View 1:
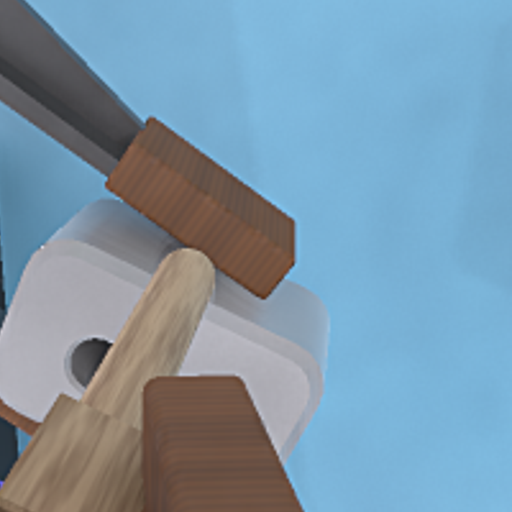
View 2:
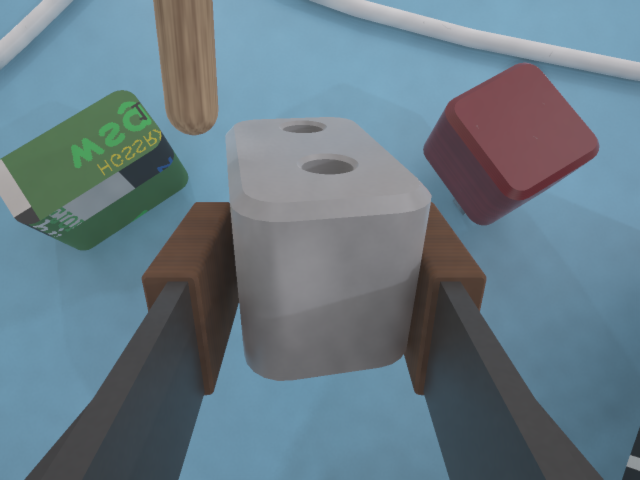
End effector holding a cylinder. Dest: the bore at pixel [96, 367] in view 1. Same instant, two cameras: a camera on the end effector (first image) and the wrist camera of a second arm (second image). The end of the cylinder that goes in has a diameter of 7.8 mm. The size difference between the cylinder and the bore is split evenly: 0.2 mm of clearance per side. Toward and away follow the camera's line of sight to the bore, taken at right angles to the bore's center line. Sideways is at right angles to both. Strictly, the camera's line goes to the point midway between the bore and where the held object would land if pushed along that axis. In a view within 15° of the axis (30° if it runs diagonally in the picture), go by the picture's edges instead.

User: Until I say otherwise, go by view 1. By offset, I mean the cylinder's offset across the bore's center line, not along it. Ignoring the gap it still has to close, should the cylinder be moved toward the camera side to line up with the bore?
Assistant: No
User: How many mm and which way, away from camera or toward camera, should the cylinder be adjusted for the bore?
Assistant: 20.5 mm away from the camera.
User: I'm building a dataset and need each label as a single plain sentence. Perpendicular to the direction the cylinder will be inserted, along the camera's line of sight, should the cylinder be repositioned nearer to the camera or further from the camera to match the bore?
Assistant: It should be repositioned further from the camera.
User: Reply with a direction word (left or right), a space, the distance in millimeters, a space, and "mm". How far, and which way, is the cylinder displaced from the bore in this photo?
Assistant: right 4.2 mm
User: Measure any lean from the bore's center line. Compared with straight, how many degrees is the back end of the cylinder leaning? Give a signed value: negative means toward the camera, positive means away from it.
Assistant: +2.4°
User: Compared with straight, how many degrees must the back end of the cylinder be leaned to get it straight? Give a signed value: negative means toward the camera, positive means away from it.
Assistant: -2.4°
